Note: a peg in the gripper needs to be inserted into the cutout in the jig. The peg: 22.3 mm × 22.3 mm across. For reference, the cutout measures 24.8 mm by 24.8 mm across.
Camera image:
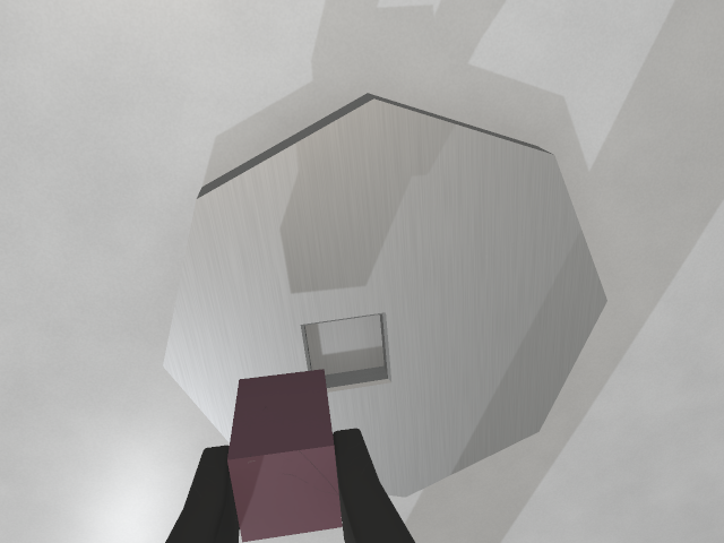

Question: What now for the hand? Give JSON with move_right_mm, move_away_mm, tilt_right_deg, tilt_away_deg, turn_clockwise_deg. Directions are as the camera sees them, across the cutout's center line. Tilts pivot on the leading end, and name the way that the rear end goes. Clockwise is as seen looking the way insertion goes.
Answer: {"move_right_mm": 19.4, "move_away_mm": 2.9, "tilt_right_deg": 0, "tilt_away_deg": 5, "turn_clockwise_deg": -2}
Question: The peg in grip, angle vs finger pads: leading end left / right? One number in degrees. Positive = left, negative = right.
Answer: 0
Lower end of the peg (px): [286, 410]
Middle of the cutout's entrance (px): [347, 354]
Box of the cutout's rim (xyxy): [304, 315, 388, 392]
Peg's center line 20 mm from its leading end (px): [286, 457]
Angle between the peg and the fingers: 5°
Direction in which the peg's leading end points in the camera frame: [-0.13, -0.35, 0.93]
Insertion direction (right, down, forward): [-0.13, -0.42, 0.90]
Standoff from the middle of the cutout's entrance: 28 mm
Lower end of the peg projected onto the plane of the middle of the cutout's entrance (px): [286, 354]
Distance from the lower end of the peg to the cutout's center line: 20 mm
